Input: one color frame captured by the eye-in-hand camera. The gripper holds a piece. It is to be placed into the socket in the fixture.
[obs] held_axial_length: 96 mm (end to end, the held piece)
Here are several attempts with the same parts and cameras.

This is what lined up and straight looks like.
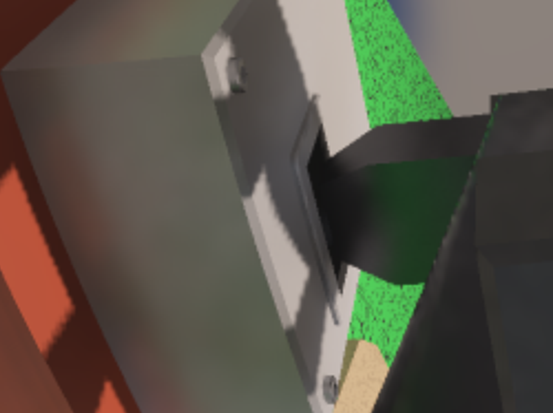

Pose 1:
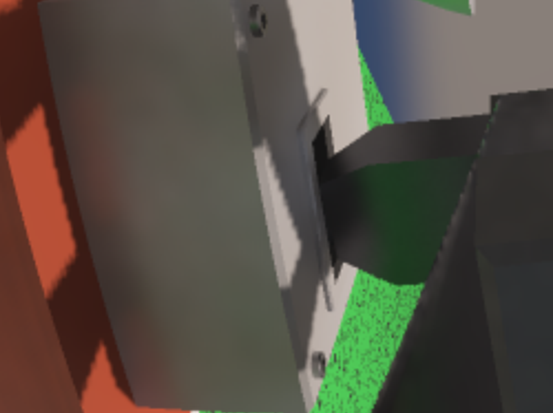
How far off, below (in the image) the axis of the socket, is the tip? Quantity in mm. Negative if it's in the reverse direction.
2
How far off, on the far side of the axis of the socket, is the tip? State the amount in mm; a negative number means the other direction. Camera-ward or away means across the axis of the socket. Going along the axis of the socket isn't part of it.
-5
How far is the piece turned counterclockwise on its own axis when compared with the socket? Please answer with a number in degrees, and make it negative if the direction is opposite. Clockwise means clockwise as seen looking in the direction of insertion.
10
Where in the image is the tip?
(332, 210)
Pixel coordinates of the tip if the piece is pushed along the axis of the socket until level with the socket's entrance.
(325, 210)

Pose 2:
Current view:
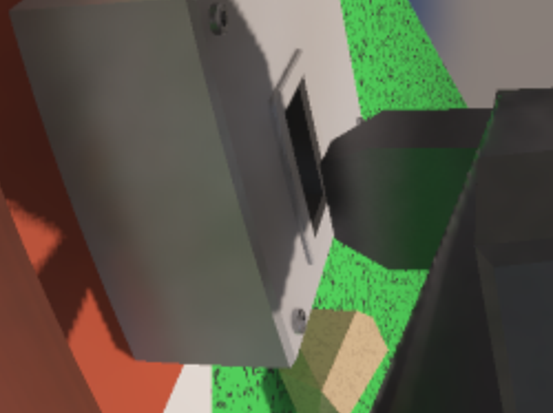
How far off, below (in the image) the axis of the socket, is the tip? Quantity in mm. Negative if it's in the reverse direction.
6
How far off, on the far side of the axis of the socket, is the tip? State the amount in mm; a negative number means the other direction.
-8
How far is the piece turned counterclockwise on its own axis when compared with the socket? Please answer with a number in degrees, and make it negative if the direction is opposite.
0
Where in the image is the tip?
(332, 190)
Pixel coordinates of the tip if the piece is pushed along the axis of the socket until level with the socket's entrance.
(296, 191)

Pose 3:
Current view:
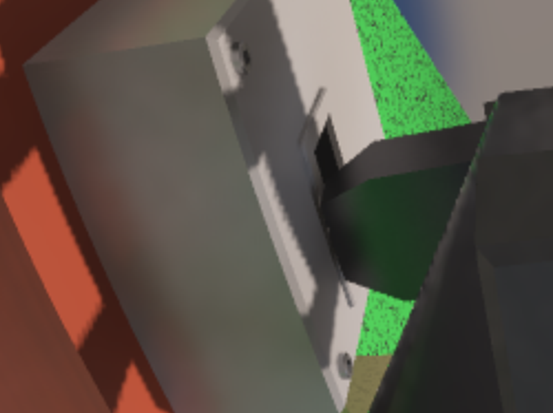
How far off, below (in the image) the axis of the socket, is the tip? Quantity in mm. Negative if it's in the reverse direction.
5
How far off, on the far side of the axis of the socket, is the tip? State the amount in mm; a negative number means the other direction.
-8
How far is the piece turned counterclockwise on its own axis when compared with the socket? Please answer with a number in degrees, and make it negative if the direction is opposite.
0
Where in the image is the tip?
(334, 230)
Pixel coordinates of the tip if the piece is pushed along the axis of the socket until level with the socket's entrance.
(332, 231)

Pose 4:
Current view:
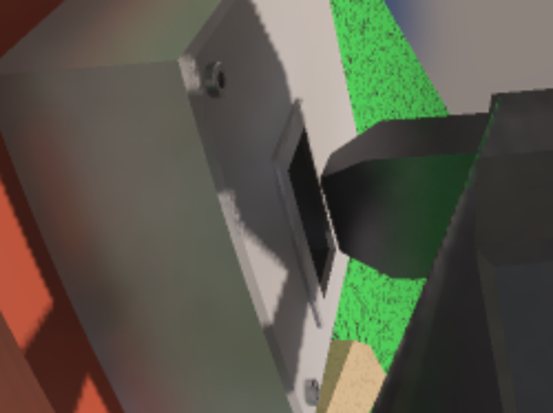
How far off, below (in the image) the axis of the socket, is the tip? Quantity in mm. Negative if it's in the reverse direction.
-1
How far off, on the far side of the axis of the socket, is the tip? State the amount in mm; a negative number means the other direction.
3
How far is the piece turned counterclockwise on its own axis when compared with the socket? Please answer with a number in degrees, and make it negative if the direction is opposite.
0
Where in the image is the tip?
(334, 203)
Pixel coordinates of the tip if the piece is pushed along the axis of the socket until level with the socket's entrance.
(317, 204)

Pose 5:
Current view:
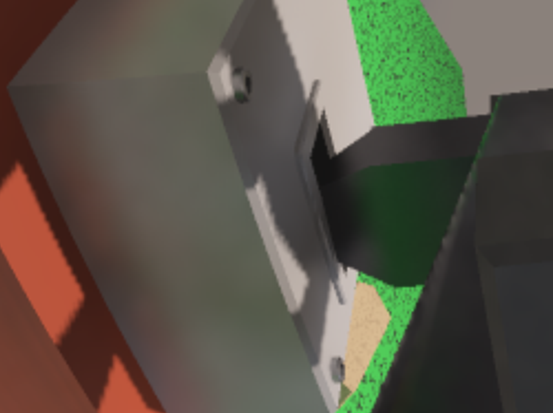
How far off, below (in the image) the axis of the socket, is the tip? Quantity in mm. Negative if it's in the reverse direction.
3
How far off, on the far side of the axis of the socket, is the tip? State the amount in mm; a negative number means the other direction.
-4
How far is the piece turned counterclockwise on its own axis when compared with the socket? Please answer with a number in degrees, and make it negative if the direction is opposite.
-5
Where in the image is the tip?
(331, 212)
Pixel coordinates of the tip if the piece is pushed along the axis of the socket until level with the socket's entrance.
(329, 212)

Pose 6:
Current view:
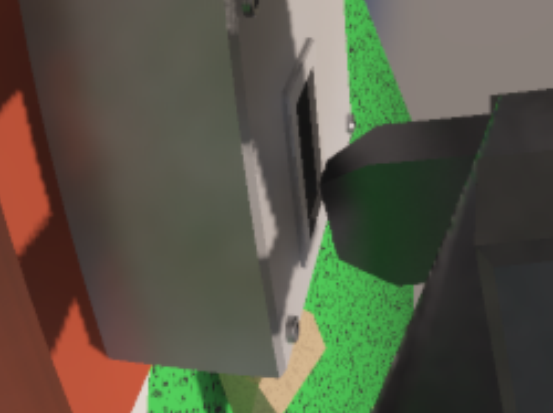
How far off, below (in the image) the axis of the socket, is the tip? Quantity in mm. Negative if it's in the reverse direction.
9
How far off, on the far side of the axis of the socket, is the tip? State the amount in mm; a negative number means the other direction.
-1
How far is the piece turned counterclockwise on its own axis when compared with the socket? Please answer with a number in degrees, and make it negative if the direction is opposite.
0
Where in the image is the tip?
(332, 210)
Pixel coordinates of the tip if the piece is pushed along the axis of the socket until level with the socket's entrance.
(308, 209)

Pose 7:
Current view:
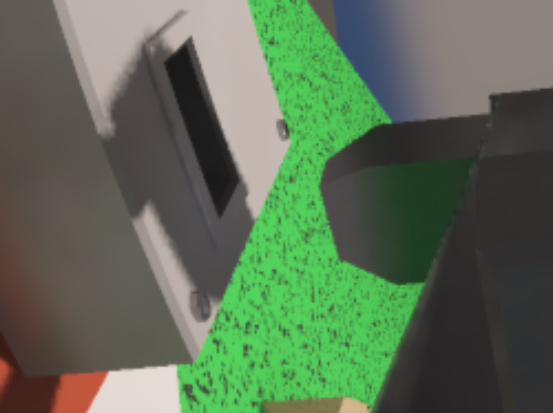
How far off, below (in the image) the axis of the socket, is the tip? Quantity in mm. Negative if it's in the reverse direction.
17
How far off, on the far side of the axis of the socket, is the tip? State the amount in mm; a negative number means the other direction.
11
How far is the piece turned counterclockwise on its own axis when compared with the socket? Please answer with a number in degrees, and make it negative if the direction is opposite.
9
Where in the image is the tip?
(332, 209)
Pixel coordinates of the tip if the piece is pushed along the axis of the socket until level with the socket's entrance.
(250, 224)
